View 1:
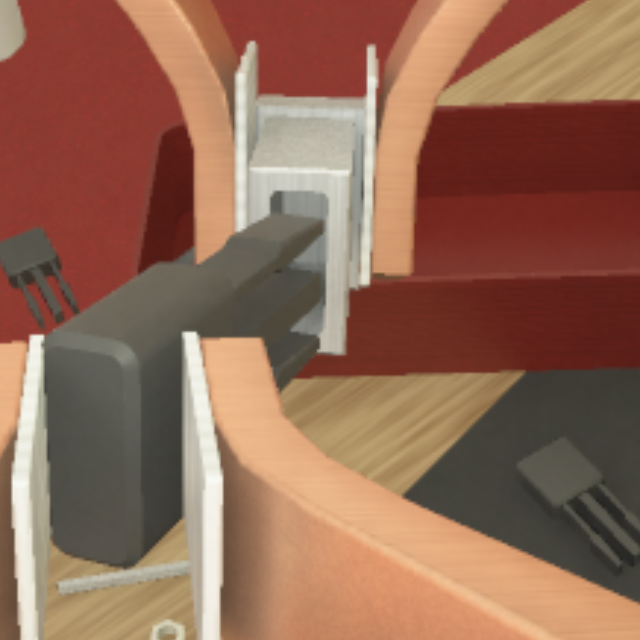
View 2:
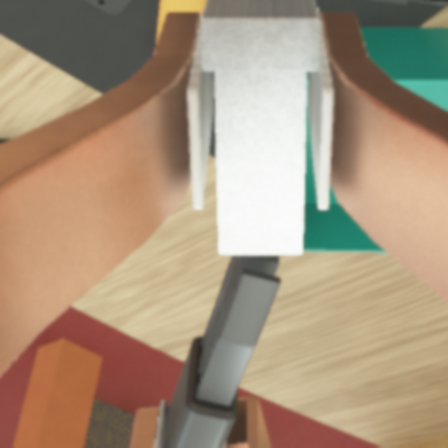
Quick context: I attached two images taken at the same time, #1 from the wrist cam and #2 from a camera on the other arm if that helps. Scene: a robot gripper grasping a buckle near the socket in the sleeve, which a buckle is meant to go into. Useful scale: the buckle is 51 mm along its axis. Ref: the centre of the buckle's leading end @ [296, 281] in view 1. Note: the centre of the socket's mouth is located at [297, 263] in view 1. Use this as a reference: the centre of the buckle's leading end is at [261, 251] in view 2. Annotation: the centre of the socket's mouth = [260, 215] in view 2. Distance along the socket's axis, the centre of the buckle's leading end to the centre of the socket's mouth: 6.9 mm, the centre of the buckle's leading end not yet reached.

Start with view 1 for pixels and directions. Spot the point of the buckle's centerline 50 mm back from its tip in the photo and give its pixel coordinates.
[90, 454]
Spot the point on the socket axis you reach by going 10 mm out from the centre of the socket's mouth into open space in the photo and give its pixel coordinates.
[293, 290]
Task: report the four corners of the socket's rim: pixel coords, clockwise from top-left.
[270, 189], [328, 192], [324, 335], [267, 332]
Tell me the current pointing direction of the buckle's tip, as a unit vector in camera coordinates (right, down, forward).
[0.46, -0.36, 0.81]
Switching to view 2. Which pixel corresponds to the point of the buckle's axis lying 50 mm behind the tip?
[186, 444]
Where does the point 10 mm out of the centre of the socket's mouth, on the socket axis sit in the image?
[260, 266]
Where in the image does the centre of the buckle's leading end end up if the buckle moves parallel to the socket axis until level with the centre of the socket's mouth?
[261, 215]
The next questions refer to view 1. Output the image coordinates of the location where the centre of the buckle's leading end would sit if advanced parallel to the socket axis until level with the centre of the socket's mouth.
[299, 263]
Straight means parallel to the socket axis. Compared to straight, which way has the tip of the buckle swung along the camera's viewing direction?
Toward the camera
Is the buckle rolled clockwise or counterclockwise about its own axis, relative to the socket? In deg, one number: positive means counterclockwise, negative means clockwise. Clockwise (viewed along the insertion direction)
0
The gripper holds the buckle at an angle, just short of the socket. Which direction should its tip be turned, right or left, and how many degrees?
Left, 17 degrees
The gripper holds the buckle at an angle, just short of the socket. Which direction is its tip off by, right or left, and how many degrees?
Right, 17 degrees
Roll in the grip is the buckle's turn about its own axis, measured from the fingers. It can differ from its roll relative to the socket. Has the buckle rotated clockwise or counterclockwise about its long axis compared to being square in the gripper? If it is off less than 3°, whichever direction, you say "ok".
ok
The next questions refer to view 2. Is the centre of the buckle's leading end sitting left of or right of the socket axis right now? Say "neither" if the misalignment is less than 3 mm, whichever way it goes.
neither
